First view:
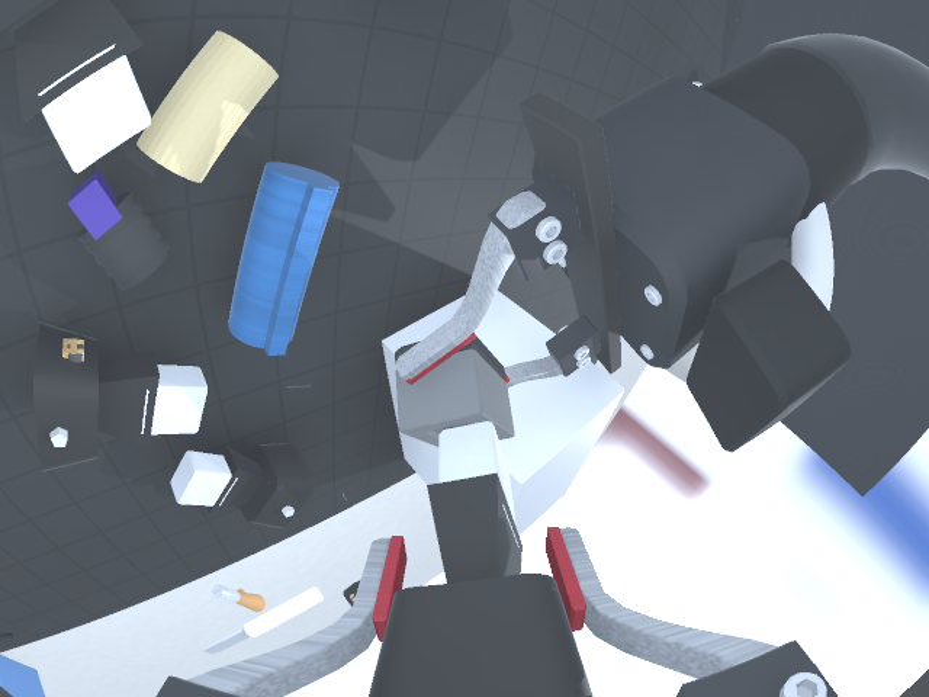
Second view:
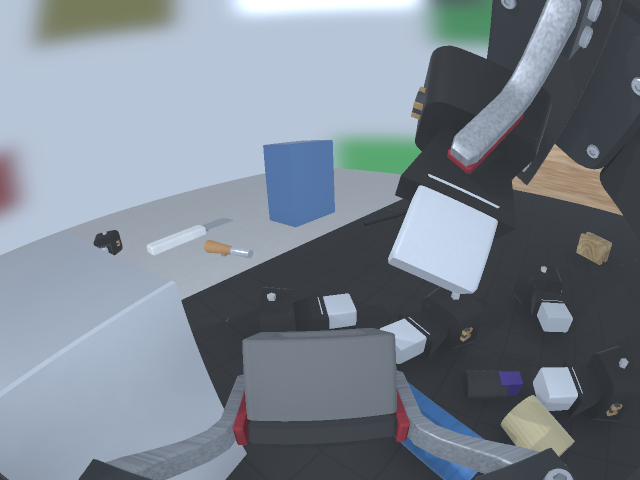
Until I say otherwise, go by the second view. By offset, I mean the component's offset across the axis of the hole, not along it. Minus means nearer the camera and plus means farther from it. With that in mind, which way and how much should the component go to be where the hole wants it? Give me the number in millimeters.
+6.4 mm
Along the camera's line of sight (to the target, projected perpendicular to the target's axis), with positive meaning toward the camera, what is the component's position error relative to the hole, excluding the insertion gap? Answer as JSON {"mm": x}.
{"mm": 6.4}
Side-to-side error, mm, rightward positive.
24.9 mm
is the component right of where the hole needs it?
yes
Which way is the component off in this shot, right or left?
It's off to the right.
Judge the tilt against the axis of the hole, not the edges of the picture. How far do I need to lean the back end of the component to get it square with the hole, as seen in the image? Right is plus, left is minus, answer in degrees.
-28°
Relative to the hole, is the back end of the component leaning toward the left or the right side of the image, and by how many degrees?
Toward the right side, 28 degrees
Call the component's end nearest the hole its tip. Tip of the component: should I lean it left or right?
Right.
